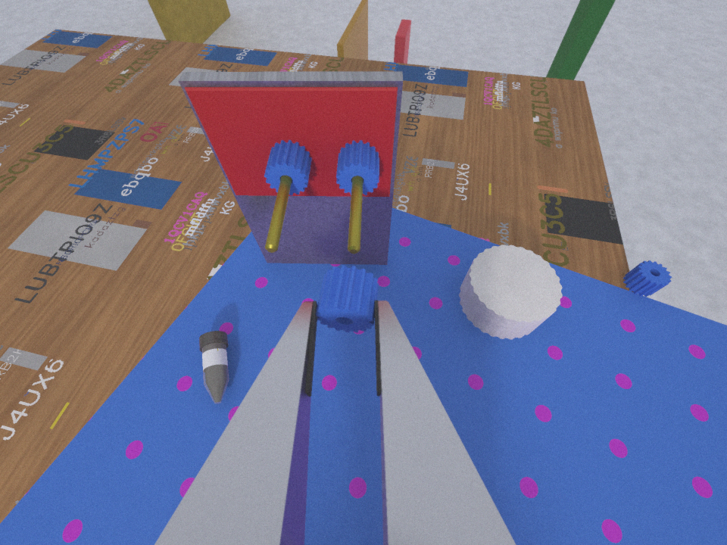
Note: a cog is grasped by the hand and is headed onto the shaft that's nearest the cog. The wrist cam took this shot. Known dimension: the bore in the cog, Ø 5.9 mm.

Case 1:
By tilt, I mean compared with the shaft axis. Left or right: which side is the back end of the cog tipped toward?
Left
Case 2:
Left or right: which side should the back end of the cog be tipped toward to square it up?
Right
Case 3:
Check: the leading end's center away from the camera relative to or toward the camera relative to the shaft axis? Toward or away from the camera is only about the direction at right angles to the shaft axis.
toward
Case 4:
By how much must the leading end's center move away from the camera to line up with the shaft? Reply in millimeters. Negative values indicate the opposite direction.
3.5
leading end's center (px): [351, 280]
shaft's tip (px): [353, 251]
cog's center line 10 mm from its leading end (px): [347, 305]
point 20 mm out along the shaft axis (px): [351, 296]
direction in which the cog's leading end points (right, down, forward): [0.13, -0.84, 0.53]
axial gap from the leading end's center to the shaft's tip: 15.3 mm
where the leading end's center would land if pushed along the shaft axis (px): [353, 246]
